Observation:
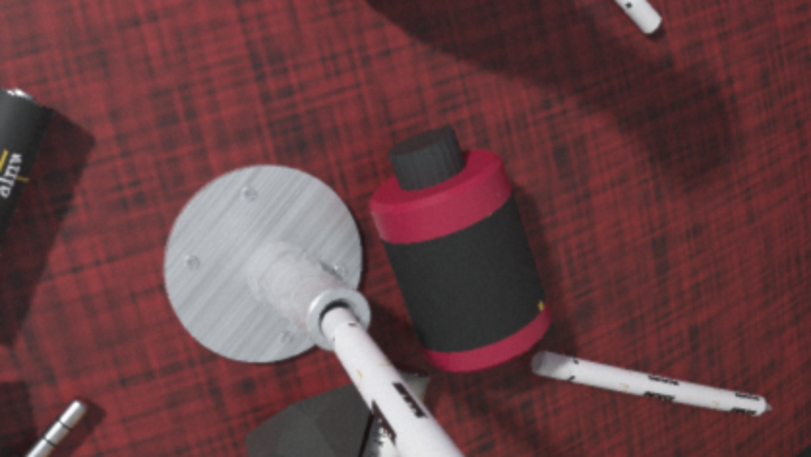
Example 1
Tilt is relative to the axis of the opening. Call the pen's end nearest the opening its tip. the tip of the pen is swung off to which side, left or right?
right
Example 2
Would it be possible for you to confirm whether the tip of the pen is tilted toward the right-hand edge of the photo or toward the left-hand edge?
It is tilted toward the right-hand edge.
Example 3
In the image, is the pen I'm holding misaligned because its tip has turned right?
Yes
